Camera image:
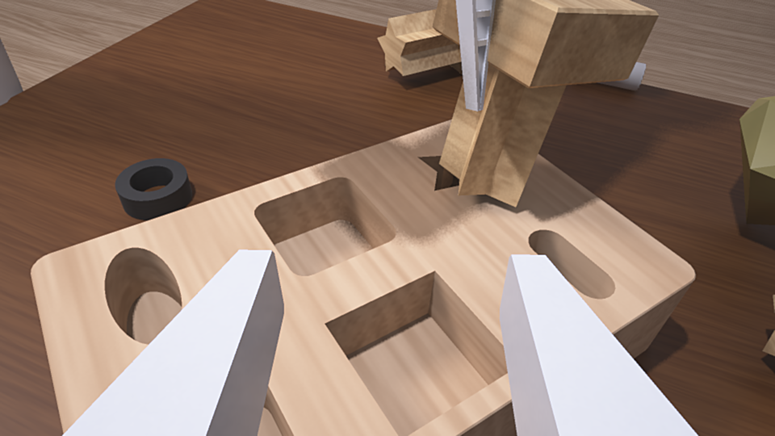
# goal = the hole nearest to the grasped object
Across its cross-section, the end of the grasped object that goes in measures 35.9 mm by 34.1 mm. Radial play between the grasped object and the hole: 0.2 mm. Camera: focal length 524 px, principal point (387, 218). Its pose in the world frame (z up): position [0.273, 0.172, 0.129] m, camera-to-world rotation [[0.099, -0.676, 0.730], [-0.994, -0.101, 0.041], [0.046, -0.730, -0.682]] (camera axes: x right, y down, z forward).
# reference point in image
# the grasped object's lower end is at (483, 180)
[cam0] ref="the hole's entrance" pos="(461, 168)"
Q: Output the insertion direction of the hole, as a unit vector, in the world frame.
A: [0.00, 0.00, -1.00]
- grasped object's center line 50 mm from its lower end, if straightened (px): (509, 62)

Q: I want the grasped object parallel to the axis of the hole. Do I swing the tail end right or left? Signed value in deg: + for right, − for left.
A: -7

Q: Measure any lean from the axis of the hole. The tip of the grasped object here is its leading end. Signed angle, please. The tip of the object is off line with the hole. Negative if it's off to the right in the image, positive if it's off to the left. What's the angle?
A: 7°

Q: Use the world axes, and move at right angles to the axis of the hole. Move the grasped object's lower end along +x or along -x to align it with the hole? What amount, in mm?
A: +x, 10.3 mm
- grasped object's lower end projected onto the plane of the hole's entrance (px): (482, 186)
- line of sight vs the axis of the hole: 53°

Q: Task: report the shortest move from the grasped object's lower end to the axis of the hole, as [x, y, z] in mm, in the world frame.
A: [10.3, 8.4, 0.0]

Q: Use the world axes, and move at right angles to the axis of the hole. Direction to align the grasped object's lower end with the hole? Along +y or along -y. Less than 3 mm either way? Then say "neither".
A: +y
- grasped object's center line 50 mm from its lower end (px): (527, 57)

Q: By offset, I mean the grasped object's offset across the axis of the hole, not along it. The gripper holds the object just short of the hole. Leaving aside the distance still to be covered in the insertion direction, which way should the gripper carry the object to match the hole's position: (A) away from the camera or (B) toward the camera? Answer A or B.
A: A

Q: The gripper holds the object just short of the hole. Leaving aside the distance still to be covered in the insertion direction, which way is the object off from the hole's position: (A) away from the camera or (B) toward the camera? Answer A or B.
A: B

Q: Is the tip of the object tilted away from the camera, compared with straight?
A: No

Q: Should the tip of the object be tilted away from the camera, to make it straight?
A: Yes

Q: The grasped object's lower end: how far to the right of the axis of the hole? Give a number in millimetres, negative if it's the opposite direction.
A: 9.7

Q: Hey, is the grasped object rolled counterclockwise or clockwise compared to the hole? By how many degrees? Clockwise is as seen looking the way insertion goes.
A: clockwise, 1°
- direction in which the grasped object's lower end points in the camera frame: [-0.19, 0.79, 0.58]
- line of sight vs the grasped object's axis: 61°
